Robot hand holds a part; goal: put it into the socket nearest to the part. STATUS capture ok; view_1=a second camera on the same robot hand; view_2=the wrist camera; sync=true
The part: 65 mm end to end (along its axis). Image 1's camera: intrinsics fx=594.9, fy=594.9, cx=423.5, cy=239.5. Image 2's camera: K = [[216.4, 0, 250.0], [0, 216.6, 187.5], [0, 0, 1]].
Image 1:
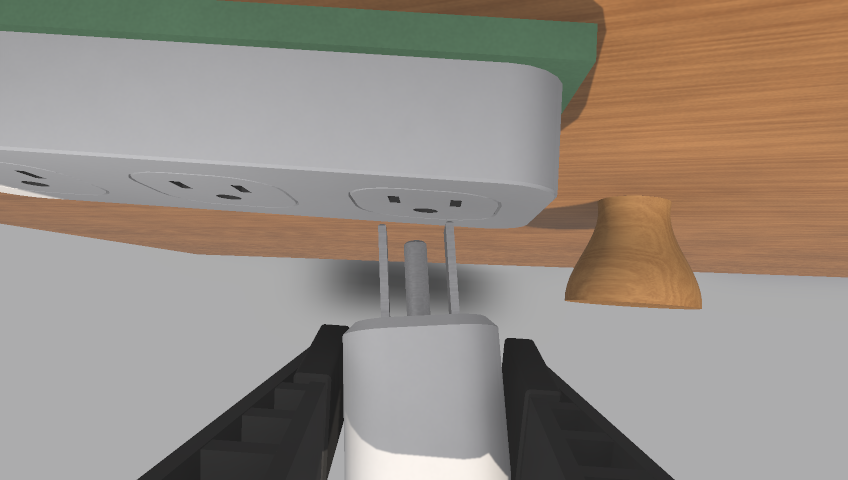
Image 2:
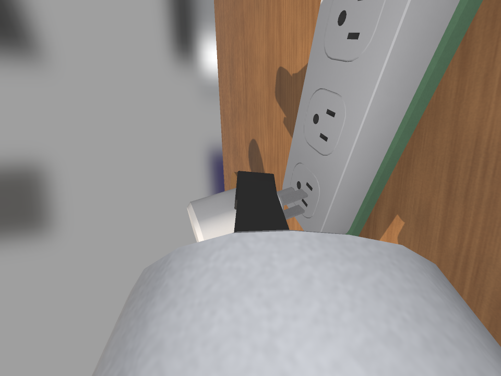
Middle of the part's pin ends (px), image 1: (415, 234)
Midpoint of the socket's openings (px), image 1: (425, 205)
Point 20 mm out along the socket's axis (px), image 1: (418, 299)
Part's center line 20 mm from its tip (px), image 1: (420, 334)
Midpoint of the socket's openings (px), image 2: (303, 190)
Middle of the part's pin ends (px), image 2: (298, 195)
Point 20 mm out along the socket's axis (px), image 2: (274, 193)
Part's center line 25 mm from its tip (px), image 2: (262, 208)
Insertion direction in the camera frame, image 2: [0.95, -0.09, 0.29]
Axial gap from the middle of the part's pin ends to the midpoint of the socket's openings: 7.2 mm
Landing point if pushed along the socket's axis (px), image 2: (308, 194)
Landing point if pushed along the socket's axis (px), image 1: (417, 199)

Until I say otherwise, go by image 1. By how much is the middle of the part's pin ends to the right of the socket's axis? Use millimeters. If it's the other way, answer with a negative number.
-1.6

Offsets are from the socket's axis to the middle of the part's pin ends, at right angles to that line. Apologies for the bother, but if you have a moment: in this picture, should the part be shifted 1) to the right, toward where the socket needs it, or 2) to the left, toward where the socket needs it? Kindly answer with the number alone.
1

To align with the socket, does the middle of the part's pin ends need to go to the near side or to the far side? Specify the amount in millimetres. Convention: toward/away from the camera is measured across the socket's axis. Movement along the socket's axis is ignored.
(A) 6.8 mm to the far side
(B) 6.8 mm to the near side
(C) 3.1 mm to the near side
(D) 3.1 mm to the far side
A

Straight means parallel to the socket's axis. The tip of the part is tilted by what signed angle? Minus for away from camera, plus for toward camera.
-9°

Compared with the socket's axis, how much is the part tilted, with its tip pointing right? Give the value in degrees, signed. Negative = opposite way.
-7

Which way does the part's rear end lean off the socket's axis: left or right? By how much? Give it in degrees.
7 degrees right

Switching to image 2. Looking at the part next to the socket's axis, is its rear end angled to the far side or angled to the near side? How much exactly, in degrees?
3 degrees to the near side

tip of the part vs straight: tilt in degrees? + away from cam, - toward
+3°

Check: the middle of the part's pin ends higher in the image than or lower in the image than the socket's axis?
Lower

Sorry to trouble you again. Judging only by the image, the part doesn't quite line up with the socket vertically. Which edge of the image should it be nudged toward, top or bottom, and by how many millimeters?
Top, 3.2 mm
